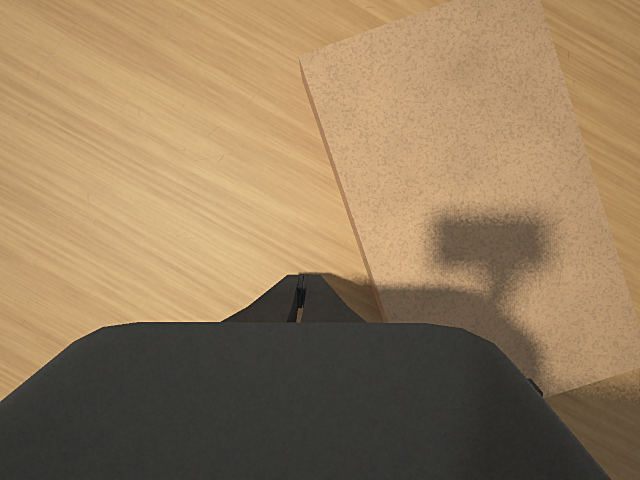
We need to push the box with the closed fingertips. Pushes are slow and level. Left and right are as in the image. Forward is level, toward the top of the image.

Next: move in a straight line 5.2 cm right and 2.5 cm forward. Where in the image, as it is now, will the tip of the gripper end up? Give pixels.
(409, 234)

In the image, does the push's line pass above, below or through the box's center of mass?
Through it

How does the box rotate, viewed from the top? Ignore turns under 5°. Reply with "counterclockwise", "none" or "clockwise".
none
